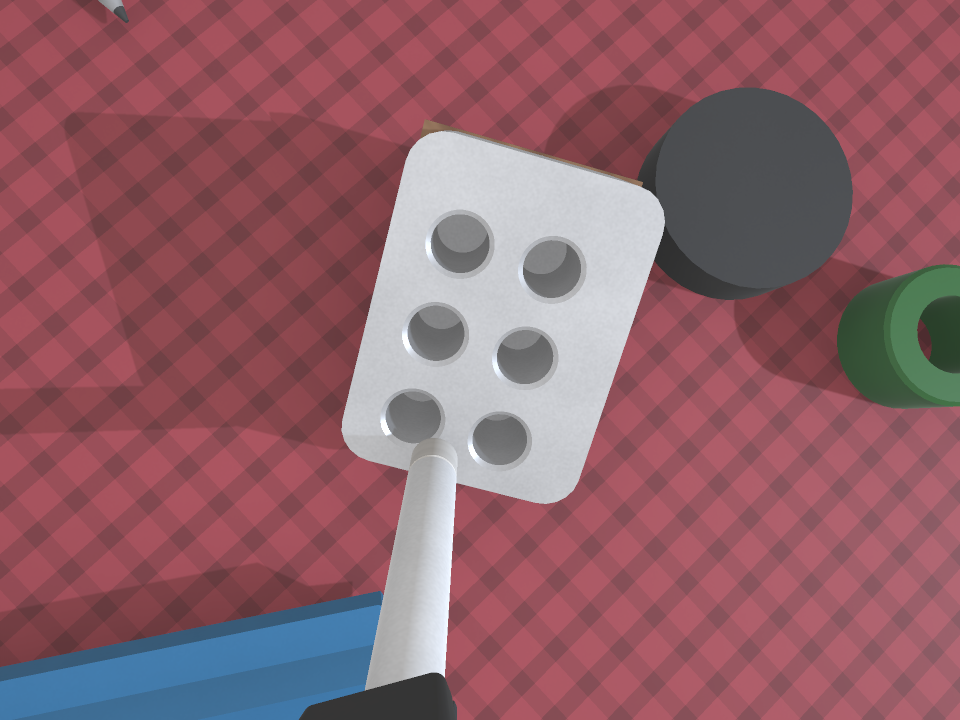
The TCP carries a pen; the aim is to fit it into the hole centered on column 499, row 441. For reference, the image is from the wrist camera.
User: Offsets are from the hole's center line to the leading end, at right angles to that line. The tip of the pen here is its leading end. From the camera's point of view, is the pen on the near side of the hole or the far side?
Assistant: The far side.
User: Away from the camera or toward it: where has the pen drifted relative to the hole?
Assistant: Away from it
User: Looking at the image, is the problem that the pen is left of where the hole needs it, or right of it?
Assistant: It's left of it.
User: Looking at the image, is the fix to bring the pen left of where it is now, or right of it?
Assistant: The fix is to bring it right.
